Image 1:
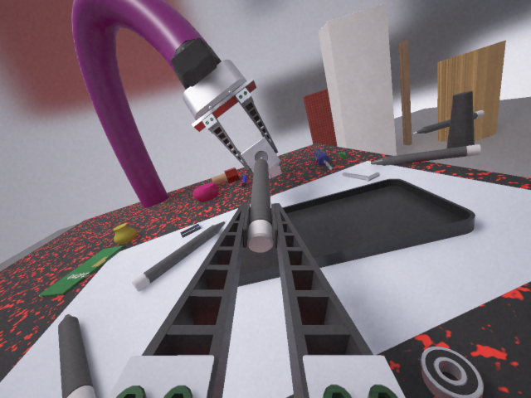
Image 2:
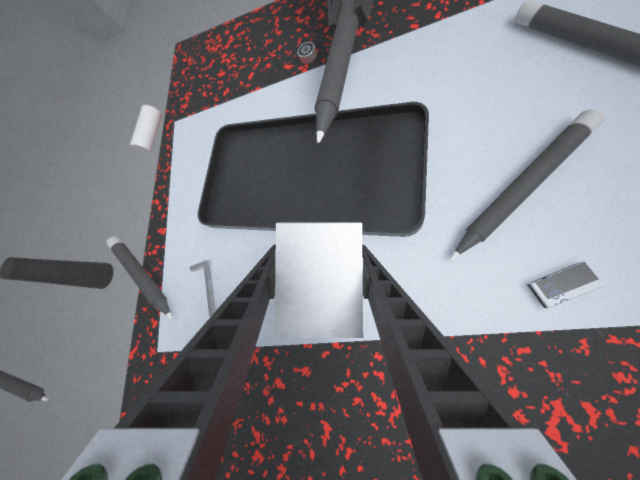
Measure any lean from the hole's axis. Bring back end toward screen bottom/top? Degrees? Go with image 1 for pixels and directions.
Toward screen top, 19°
